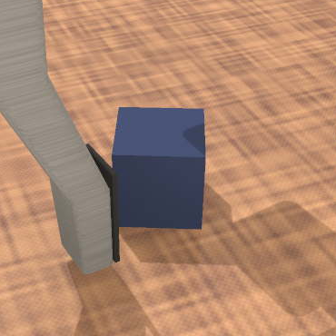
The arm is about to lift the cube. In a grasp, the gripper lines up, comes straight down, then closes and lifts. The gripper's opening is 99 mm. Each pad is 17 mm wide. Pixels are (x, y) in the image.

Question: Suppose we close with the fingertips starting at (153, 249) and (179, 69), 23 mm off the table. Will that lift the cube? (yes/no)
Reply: yes
